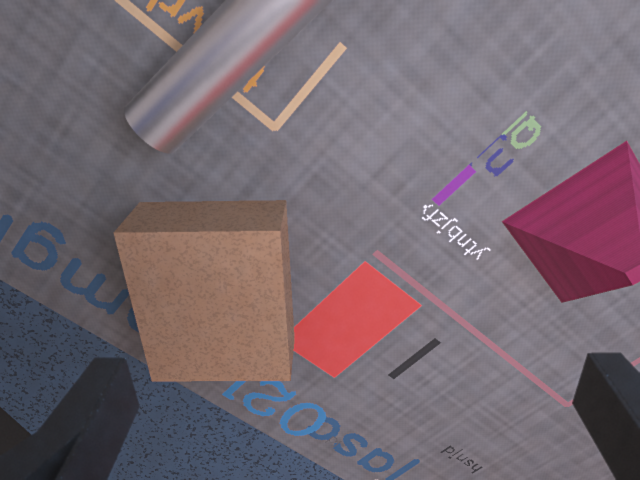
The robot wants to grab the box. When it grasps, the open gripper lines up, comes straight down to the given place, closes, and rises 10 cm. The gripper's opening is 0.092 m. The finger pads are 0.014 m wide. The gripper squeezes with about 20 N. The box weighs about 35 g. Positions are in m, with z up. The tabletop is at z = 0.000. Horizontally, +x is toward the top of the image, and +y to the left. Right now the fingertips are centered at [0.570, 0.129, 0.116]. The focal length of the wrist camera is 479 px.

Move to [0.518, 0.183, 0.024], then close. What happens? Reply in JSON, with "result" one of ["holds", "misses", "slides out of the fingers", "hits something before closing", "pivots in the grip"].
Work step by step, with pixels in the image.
Open fingertips: [108, 309] and [321, 307]
Their height above the table: 0.024 m
Way in: clear.
The fingers overlap it by 0.005 m from their tips.
Width at the pads: 0.063 m
Once gripped, the pads press on it head-on.
Weight: about 35 g
Center of mass: [216, 293], 0.001 m horizontally from the middle of where it's gripped
The pads can hold that.
Answer: {"result": "holds"}

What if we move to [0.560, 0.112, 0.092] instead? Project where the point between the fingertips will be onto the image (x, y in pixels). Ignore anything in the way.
[412, 340]

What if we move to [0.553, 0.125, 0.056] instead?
[353, 285]

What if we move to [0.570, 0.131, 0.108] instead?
[338, 351]

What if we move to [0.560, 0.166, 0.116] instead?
[181, 410]

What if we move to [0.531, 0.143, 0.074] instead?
[298, 371]
